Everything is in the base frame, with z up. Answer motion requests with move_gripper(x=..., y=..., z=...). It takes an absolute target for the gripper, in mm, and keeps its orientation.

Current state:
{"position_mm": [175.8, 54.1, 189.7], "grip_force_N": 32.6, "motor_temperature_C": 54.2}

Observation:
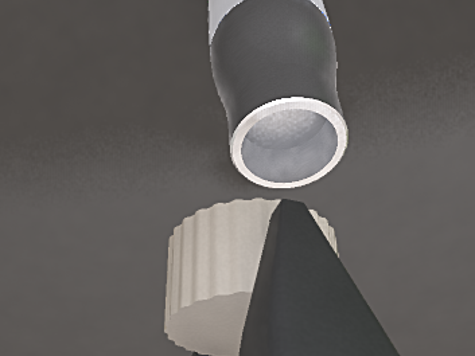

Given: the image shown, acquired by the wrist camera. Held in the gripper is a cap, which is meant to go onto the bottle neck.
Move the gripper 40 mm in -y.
move_gripper(x=175.8, y=14.1, z=189.7)
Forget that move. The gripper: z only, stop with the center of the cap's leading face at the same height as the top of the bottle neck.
move_gripper(x=175.8, y=54.1, z=146.8)
